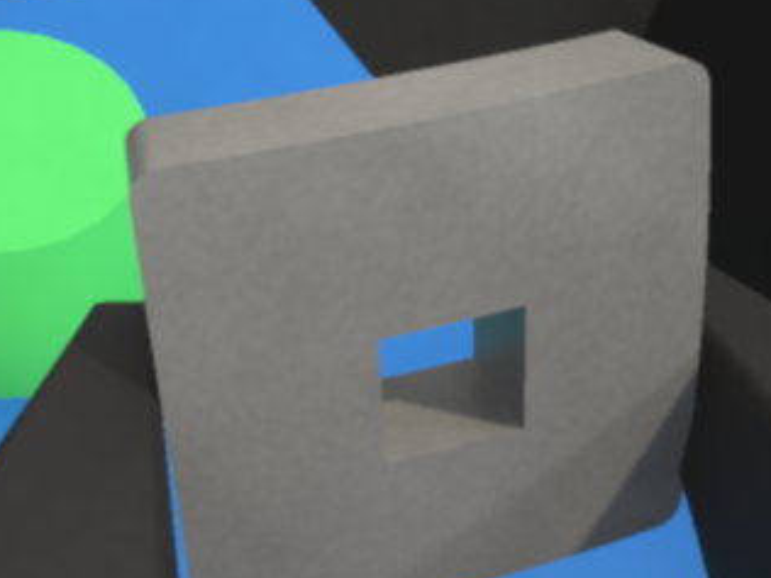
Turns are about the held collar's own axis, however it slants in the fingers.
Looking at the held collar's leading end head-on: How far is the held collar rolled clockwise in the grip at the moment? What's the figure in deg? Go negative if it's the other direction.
8
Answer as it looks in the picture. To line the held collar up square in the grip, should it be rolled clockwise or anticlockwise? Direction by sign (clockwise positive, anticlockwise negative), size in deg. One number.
8
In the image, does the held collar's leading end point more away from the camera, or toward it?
Away
